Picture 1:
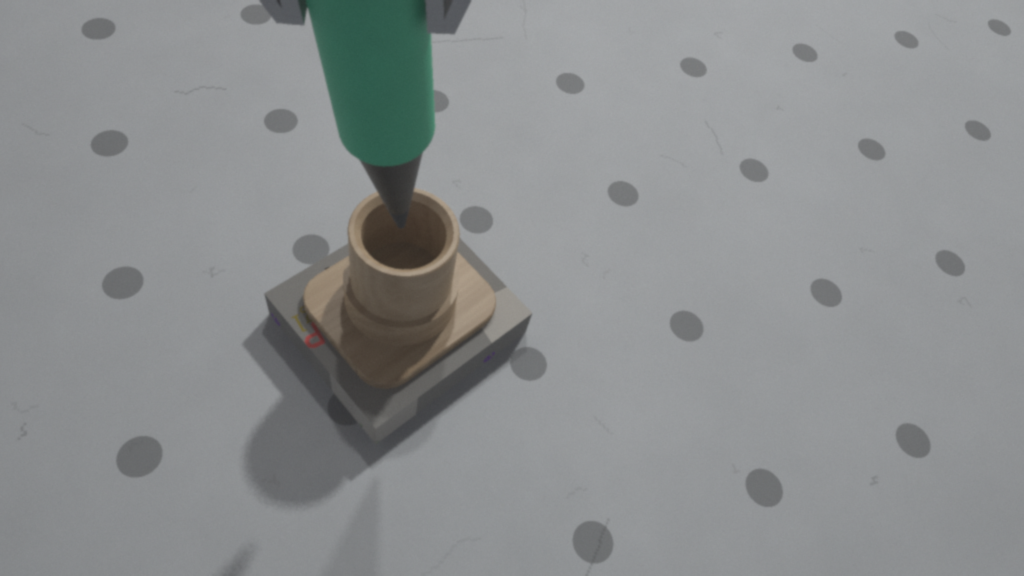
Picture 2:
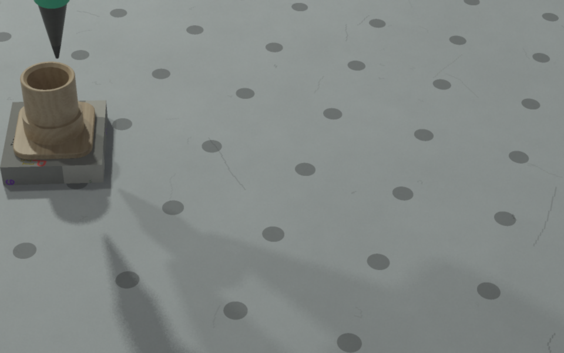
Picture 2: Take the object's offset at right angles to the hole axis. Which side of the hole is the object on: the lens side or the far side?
the lens side
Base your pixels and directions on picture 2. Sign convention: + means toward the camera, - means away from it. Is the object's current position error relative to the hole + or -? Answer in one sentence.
The error is +.
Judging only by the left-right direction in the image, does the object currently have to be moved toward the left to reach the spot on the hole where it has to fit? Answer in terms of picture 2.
Yes
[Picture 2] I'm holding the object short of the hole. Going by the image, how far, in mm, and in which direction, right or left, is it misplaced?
6.1 mm, right
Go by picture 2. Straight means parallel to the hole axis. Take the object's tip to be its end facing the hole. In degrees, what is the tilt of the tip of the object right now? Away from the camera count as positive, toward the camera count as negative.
+9°
